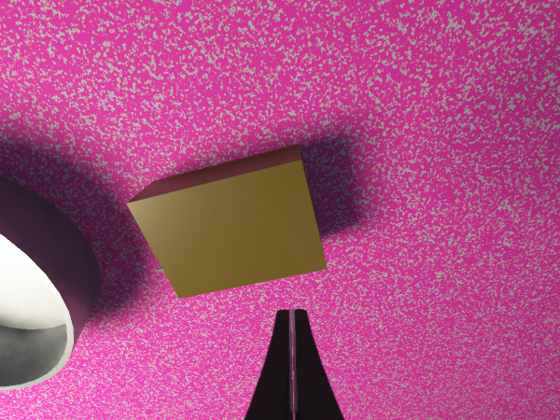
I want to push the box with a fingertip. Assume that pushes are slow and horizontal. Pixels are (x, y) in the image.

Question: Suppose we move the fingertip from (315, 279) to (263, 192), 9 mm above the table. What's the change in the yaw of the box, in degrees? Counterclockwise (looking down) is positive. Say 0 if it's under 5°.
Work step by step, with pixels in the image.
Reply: In the image, it goes mostly up.
The center of mass is at (237, 223). Projected to the push's height, it's at (238, 218).
The push's line passes right of the center of mass.
Pushing up, right of the center of mass, turns it counterclockwise.
Answer: 36
